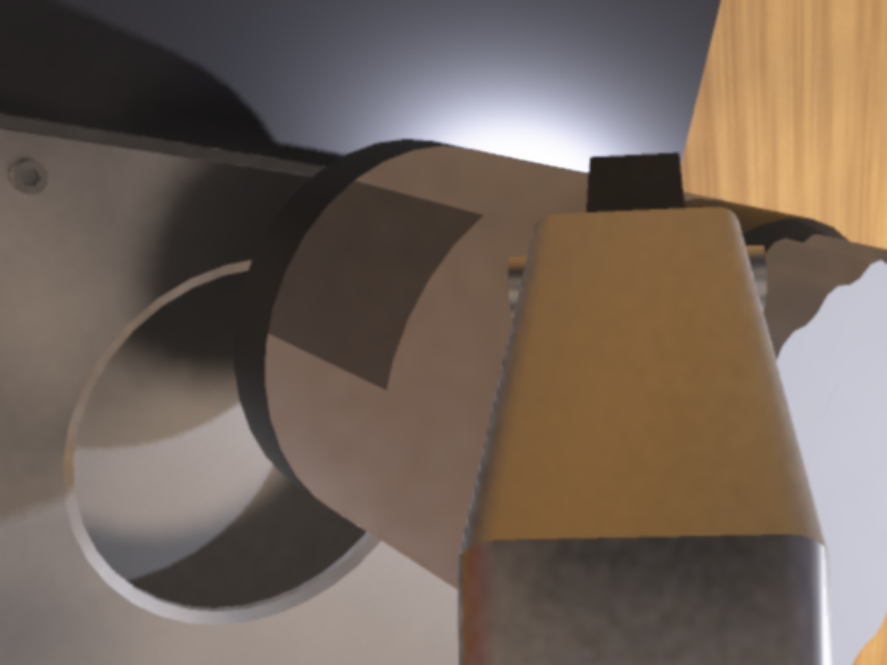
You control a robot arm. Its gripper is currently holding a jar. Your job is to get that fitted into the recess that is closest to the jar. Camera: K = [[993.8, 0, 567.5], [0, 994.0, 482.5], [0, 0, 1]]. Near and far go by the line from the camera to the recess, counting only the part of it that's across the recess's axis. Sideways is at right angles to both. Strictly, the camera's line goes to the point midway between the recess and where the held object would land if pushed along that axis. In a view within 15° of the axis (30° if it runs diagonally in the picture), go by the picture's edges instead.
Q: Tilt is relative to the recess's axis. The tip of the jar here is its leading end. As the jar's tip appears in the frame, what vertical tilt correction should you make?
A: Tip tilted up
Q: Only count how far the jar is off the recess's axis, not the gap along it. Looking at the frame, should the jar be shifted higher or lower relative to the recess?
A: Lower
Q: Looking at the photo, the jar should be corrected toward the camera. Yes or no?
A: Yes
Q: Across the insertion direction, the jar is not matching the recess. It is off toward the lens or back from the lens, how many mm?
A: Back from the lens, 2 mm.
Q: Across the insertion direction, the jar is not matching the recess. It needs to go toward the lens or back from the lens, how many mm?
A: Toward the lens, 2 mm.
